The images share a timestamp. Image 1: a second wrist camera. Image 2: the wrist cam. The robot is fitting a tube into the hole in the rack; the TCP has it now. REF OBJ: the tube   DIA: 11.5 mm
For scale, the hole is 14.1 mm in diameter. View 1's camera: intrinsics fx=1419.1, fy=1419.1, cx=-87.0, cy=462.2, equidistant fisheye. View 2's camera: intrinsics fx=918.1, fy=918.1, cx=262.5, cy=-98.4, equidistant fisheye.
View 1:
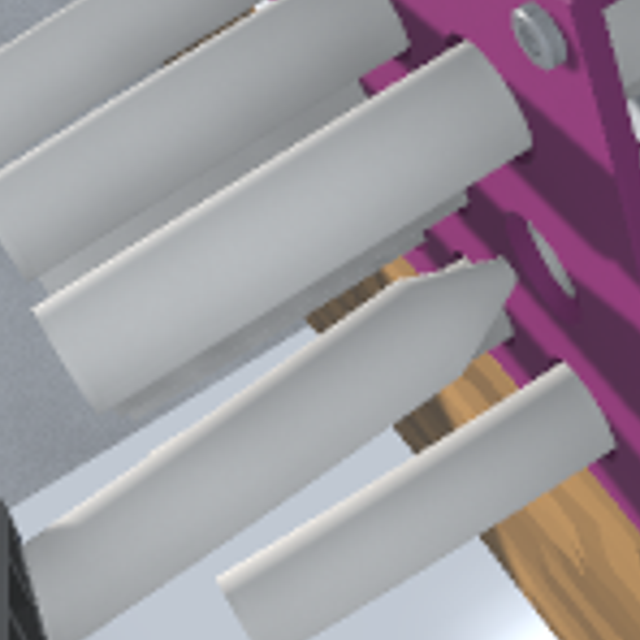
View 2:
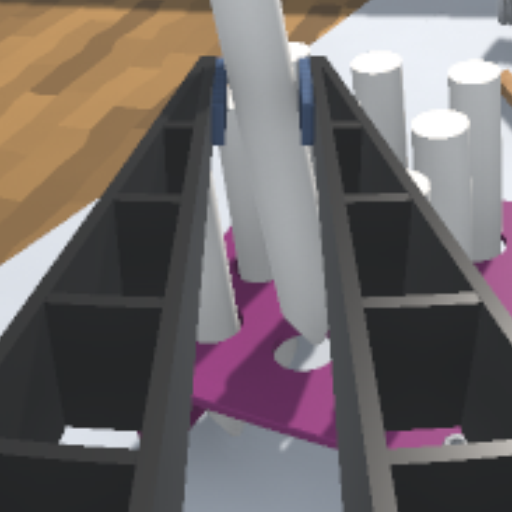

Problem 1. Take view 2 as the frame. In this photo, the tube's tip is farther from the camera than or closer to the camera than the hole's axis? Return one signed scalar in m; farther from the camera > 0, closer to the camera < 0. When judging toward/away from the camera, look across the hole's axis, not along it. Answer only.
-0.0024
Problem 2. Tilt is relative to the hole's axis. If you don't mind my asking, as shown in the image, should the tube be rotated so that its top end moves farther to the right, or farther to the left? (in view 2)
Its top end should move 4° farther to the right.
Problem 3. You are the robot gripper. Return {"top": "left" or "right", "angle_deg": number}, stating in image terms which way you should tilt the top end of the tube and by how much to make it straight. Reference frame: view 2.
{"top": "right", "angle_deg": 4}
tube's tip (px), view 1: x=508, y=269
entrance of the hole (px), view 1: x=543, y=269
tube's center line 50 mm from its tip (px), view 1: x=107, y=554
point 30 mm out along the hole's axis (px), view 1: x=302, y=421
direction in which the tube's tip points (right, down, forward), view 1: [0.80, -0.57, -0.19]
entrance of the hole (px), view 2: x=305, y=347
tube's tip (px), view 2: x=317, y=340
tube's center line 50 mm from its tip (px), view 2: x=274, y=141
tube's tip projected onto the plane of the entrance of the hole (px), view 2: x=318, y=353
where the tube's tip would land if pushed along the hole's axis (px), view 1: x=539, y=249
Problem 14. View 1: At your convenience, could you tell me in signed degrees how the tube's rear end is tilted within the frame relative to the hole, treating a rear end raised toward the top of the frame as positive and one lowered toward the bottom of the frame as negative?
-4°
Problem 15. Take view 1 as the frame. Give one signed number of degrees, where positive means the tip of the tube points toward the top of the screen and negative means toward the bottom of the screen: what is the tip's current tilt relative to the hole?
4
